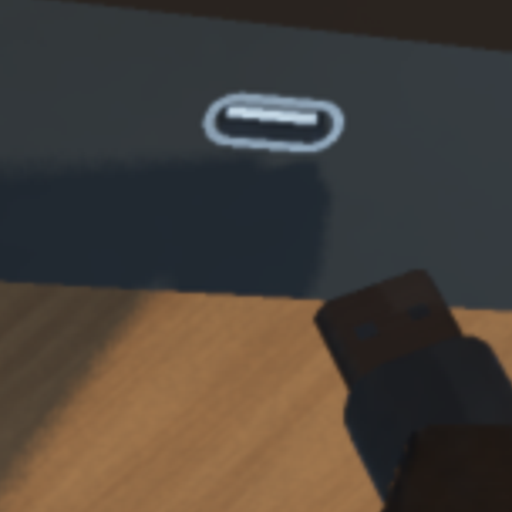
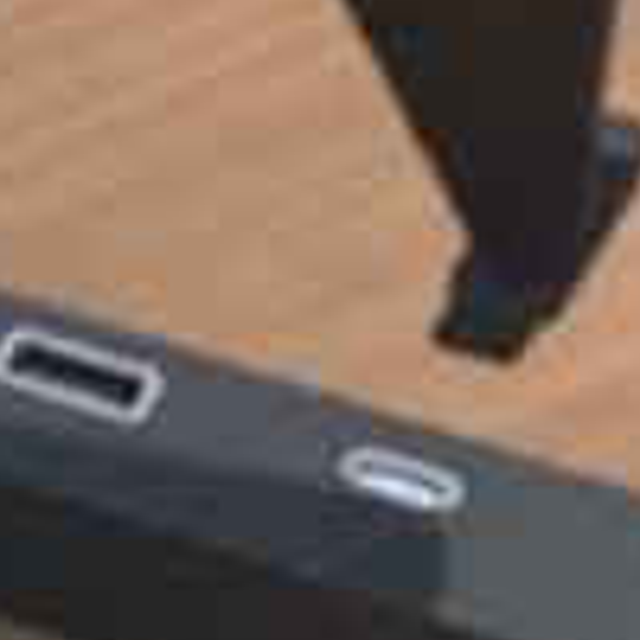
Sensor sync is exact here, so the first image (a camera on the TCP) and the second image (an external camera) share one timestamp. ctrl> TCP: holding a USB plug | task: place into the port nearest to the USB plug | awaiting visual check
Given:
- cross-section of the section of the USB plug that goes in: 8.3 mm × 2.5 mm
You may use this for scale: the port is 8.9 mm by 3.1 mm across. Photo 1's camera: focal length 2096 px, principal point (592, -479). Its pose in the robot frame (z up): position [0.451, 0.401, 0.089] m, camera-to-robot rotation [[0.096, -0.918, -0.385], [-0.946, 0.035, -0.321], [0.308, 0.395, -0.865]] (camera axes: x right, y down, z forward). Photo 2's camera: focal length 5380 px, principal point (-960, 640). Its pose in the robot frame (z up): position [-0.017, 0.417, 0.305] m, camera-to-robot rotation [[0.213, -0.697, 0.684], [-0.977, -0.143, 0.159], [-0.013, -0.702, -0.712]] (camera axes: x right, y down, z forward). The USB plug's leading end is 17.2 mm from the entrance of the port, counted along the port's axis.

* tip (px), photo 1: (371, 295)
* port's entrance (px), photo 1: (274, 122)
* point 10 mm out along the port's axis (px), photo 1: (300, 217)
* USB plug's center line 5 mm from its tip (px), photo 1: (402, 354)
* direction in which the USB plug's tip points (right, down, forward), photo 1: [-0.48, -0.48, 0.73]
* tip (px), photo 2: (472, 349)
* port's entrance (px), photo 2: (401, 479)
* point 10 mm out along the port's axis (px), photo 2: (420, 397)
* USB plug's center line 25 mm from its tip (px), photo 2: (583, 164)
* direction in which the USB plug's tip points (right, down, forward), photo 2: [-0.16, 0.57, 0.80]
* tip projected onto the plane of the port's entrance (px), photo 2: (439, 491)
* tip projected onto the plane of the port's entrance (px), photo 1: (319, 126)
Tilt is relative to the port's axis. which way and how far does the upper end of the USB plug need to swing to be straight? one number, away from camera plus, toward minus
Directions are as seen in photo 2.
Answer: +5°
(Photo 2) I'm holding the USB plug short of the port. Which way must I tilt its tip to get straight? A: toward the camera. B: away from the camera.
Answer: A
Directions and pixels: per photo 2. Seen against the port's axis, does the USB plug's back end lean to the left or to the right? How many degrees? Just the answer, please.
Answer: right, 12°
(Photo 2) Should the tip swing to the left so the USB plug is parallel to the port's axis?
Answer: no
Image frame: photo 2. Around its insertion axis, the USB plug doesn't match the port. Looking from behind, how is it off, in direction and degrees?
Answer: Counter-clockwise by 18°
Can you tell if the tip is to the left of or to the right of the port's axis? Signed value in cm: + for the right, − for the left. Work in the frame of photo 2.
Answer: +0.34
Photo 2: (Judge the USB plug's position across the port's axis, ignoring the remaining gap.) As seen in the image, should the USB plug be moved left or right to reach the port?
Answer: Left
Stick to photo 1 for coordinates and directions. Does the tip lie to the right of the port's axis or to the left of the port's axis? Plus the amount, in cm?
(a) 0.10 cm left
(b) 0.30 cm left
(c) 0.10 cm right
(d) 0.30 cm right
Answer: d
